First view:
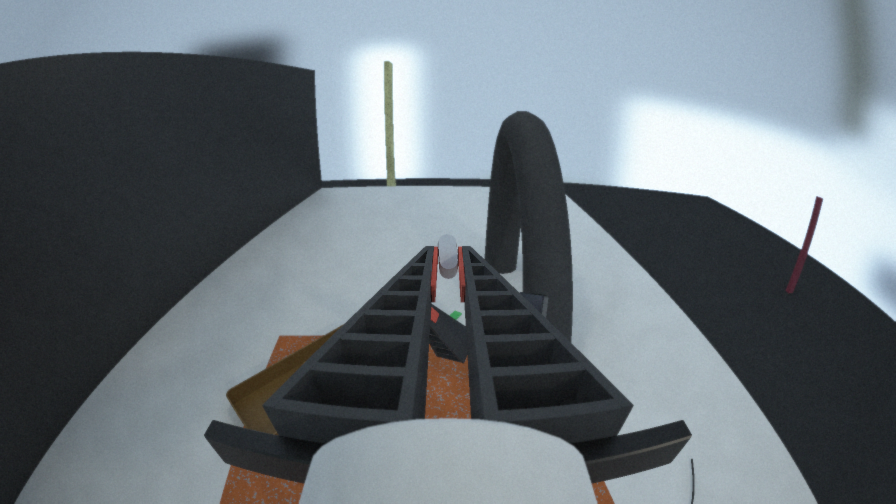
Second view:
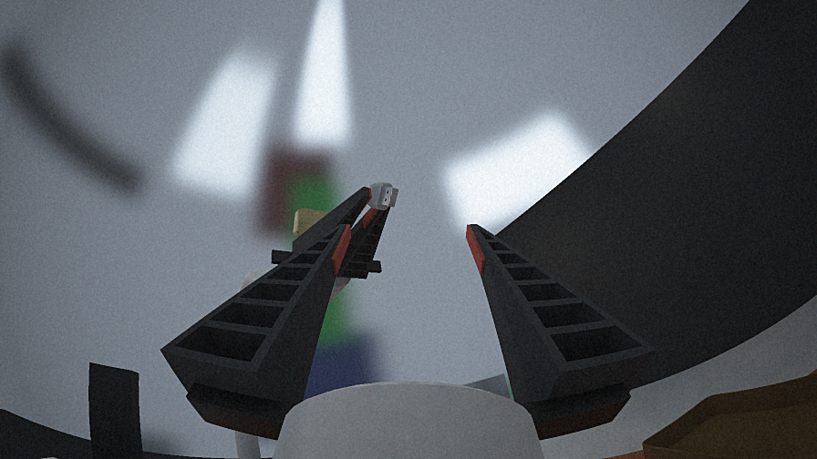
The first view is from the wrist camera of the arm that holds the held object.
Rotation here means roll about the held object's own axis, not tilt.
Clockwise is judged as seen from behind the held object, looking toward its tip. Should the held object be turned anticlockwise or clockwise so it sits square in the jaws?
Clockwise
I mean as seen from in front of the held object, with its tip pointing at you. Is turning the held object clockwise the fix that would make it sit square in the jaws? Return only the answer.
No
